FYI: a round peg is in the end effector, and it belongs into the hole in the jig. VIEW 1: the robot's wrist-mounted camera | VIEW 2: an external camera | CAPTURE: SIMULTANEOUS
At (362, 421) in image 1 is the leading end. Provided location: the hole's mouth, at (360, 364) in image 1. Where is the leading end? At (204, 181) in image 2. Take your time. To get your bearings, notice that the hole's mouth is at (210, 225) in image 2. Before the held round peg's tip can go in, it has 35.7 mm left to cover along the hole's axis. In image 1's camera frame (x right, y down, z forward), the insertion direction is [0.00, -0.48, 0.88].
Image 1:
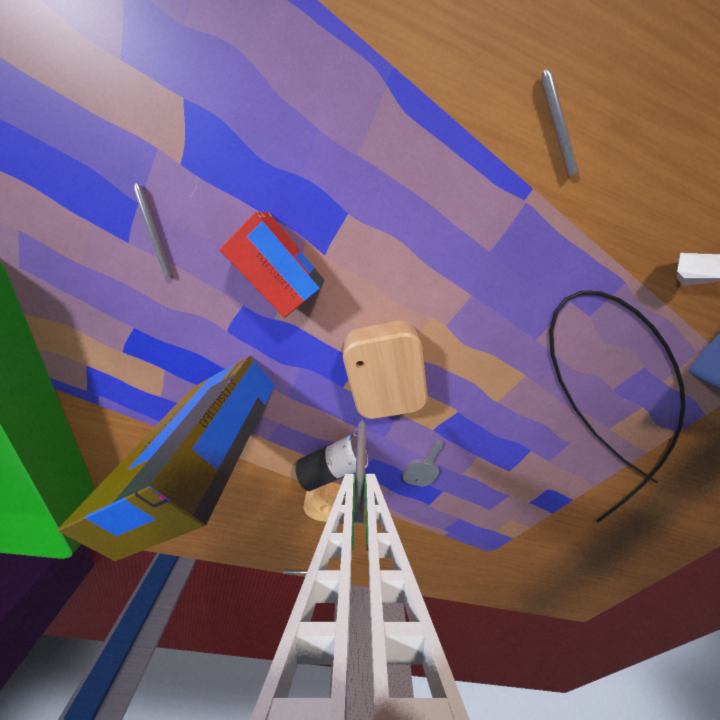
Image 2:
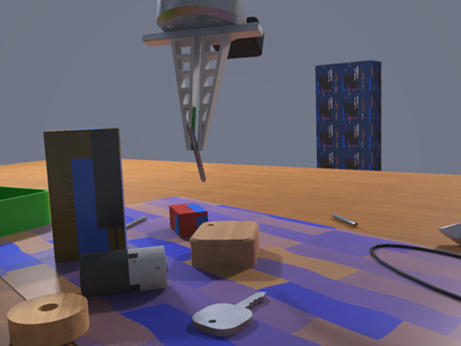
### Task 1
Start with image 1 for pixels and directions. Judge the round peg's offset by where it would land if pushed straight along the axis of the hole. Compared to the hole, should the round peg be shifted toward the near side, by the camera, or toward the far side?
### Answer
Toward the near side, 11.7 mm.

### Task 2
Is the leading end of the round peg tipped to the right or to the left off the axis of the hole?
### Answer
Right

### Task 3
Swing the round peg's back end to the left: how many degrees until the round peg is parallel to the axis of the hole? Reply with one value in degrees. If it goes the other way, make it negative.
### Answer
-2

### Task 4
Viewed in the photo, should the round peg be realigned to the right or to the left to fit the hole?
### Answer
Left

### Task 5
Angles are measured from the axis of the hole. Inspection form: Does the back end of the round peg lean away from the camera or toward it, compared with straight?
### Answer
The back end leans 21° away from the camera.

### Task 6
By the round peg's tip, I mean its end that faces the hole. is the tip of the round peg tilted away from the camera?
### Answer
no
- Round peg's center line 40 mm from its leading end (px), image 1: (358, 513)
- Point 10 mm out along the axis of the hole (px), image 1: (360, 373)
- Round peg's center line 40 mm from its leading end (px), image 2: (191, 132)
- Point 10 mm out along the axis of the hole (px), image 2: (210, 212)
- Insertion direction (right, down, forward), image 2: [0.04, 0.99, 0.13]
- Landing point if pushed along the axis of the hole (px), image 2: (206, 228)
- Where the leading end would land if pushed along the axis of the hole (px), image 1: (361, 381)
